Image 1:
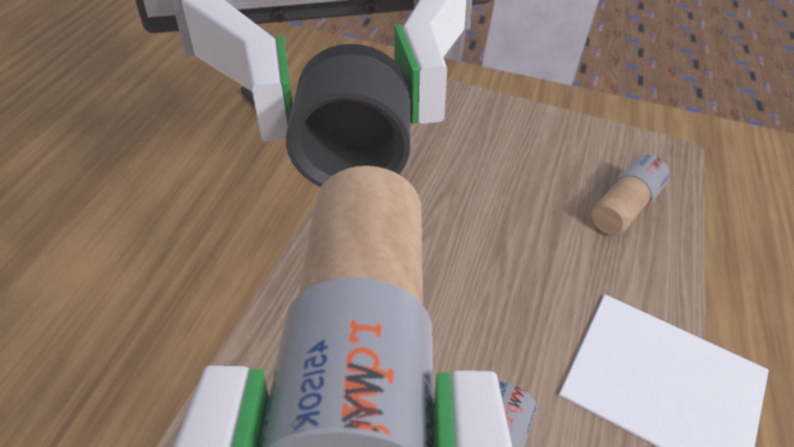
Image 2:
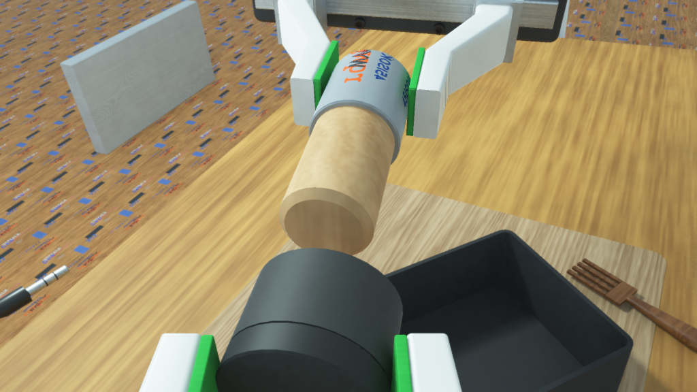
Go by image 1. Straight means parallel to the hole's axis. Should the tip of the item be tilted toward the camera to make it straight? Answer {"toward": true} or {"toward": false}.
{"toward": true}
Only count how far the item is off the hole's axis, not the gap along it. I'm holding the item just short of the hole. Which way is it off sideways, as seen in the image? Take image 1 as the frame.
Right.
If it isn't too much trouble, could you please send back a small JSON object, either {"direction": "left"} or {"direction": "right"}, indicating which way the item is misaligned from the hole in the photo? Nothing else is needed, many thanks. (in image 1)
{"direction": "right"}
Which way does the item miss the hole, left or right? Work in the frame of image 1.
right
